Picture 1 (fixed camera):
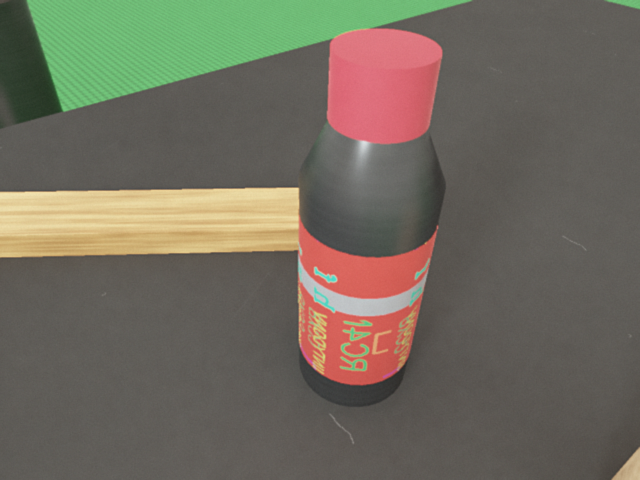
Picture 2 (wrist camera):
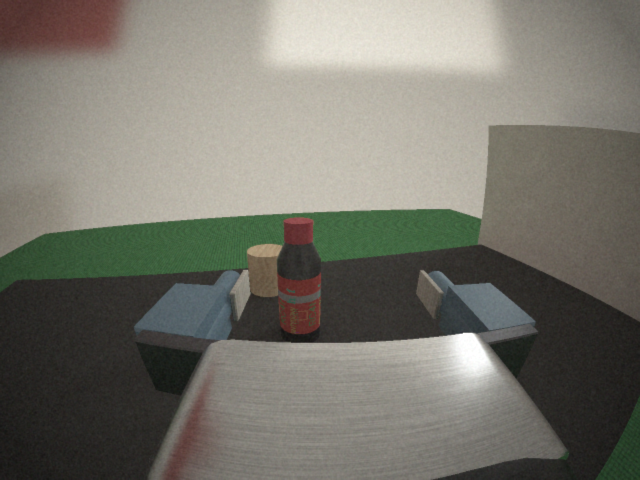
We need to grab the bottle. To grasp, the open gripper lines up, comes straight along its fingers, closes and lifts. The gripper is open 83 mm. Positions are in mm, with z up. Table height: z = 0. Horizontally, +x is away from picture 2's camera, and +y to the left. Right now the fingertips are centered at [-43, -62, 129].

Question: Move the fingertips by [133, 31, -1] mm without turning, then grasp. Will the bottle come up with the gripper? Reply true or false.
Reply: true

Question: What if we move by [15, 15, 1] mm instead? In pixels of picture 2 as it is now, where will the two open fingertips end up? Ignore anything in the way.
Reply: [230, 267] and [383, 268]

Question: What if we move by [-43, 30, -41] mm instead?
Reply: [178, 396] and [361, 409]

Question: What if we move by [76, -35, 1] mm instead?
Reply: [321, 237] and [426, 238]

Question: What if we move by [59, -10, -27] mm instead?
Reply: [285, 280] and [398, 280]
